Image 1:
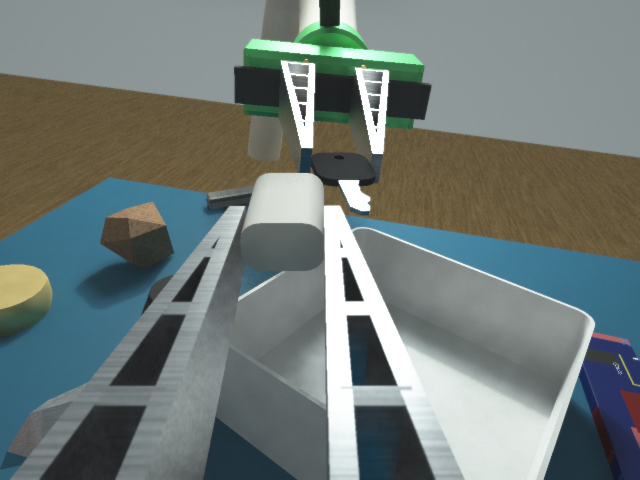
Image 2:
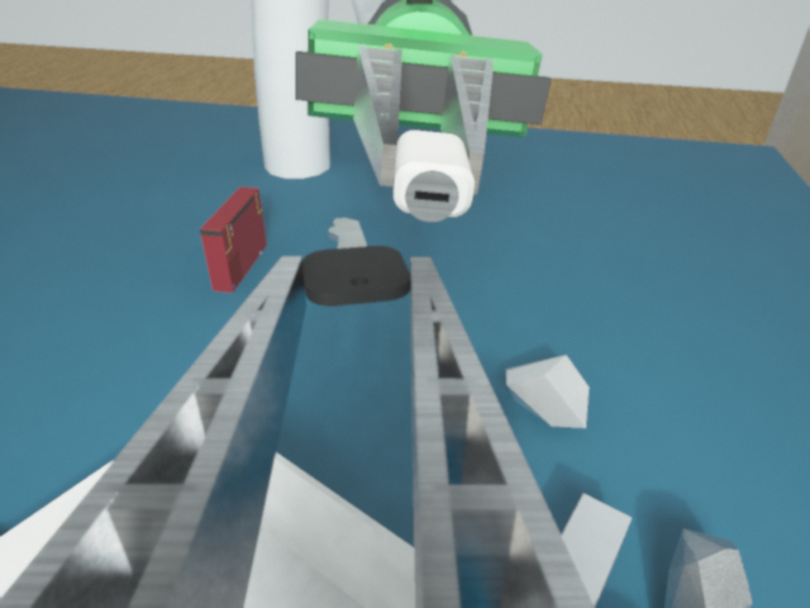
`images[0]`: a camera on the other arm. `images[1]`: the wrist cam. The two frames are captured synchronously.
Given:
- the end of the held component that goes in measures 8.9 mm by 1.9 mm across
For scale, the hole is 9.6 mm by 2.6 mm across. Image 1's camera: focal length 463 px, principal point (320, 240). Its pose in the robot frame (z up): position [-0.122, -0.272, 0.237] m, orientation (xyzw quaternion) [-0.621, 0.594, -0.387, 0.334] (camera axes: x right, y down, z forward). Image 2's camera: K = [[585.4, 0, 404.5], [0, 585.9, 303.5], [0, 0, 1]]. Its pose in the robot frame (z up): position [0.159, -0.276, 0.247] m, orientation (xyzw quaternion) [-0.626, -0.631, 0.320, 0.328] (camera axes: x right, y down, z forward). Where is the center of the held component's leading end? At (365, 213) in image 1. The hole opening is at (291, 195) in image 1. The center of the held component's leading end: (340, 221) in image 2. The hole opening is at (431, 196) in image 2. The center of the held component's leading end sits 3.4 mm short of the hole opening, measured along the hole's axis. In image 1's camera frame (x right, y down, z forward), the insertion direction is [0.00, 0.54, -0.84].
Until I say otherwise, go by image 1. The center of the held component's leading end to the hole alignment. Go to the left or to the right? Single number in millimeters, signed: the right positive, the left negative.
-23.7

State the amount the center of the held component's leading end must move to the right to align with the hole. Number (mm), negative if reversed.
-23.7

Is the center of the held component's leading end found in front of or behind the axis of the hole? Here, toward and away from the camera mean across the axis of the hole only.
Behind

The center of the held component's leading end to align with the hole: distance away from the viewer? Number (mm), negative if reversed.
-9.2

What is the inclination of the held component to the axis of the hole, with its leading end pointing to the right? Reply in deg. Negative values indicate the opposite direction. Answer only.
11

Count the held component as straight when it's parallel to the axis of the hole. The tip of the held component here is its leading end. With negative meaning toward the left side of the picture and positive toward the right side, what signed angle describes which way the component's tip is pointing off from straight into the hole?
+11°

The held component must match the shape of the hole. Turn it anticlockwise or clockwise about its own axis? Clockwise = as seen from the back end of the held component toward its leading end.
Clockwise

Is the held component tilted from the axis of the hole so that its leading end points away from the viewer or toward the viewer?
Away

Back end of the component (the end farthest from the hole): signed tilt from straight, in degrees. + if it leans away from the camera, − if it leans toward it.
-4°
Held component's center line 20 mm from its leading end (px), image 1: (350, 184)
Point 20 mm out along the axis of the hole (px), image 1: (294, 169)
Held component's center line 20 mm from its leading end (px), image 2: (349, 251)
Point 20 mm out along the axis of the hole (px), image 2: (435, 227)
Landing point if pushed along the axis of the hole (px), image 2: (341, 216)
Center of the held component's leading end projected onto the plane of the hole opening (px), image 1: (366, 218)

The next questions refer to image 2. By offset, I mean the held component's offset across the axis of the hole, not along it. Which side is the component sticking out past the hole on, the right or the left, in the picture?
left

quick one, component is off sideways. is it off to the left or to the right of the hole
to the left
